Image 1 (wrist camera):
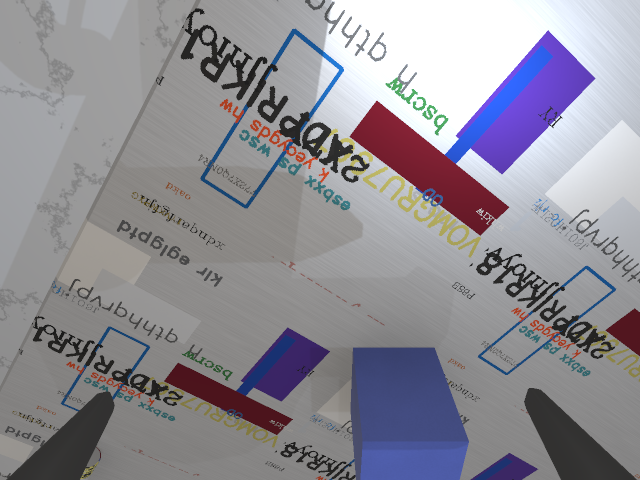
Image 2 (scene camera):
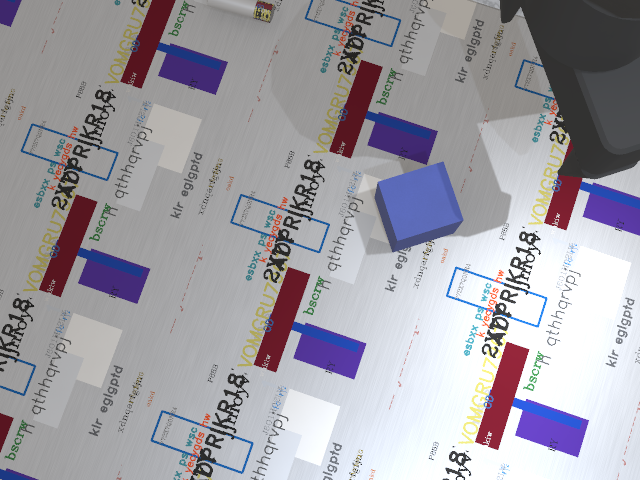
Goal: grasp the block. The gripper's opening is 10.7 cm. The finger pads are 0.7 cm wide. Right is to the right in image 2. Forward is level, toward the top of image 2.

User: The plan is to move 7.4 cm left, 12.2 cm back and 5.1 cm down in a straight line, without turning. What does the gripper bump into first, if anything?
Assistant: The block
